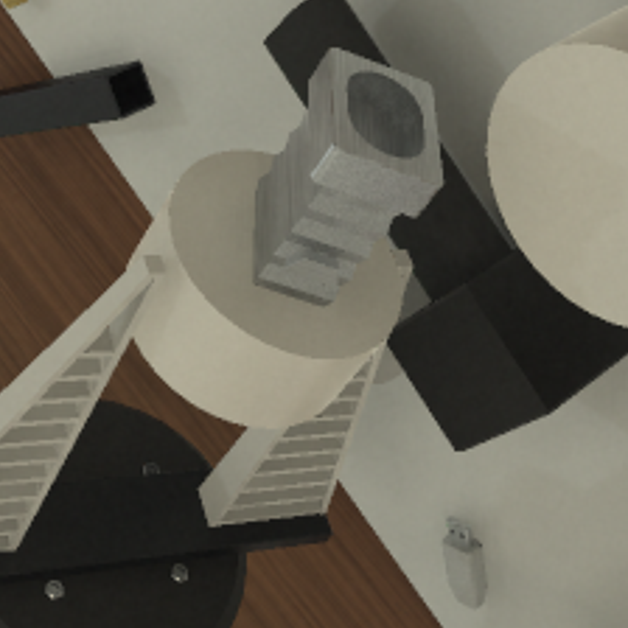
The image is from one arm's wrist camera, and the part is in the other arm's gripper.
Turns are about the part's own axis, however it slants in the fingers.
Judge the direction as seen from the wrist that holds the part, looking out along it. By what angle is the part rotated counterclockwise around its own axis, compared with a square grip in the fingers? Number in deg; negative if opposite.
21
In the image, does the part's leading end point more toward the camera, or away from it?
Toward
